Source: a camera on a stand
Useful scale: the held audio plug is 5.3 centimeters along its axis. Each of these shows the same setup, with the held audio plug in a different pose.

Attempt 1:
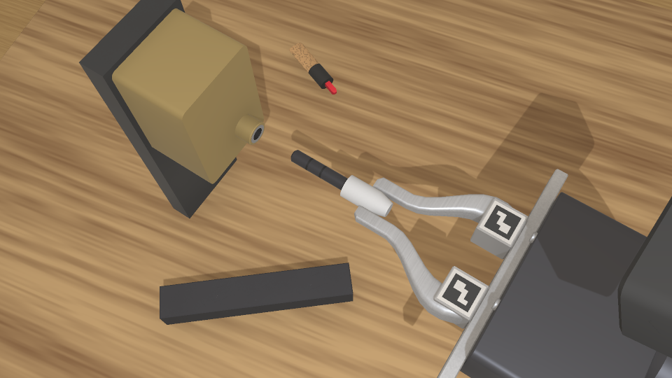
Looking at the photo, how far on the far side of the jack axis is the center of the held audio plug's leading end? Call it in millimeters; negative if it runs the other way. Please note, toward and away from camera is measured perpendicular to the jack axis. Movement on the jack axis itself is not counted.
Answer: 0
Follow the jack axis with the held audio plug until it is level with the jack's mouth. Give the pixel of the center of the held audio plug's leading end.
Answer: (257, 134)
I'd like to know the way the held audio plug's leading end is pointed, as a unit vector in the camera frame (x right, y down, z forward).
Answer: [-0.84, -0.49, 0.25]

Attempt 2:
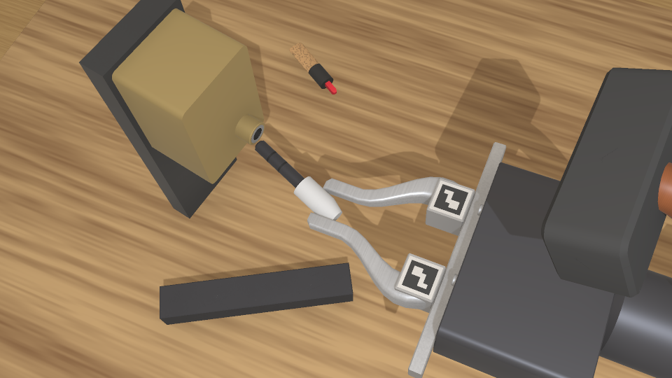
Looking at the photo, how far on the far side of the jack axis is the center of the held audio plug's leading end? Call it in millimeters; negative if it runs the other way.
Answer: 2
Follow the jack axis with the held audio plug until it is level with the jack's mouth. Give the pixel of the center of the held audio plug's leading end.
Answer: (254, 141)
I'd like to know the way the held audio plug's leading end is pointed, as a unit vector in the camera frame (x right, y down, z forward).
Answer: [-0.72, -0.66, 0.23]

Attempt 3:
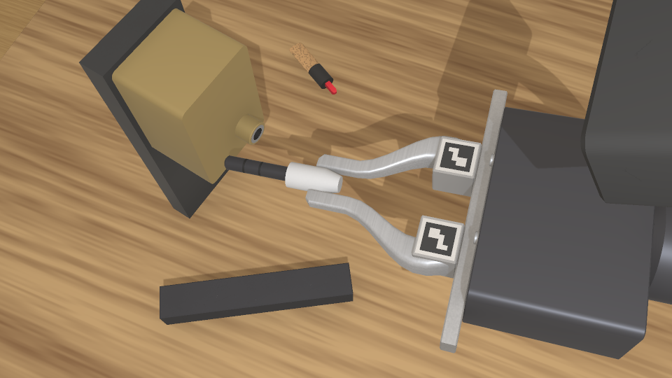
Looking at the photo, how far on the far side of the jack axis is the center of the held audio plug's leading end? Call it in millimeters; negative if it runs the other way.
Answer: -23
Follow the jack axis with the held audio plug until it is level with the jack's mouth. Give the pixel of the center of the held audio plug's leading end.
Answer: (219, 157)
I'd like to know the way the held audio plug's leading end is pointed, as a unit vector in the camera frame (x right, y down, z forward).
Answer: [-0.95, -0.19, 0.24]

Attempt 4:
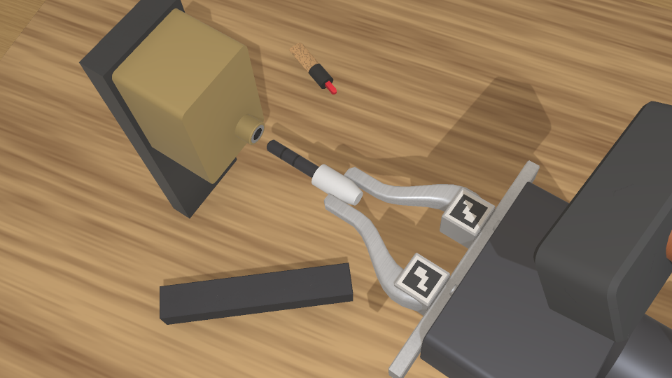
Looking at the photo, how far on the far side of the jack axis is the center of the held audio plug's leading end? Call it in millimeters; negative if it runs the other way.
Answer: 4
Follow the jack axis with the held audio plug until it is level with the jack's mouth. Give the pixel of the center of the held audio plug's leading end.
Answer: (258, 138)
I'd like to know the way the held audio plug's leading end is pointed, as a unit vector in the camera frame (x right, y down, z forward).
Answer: [-0.80, -0.49, 0.33]
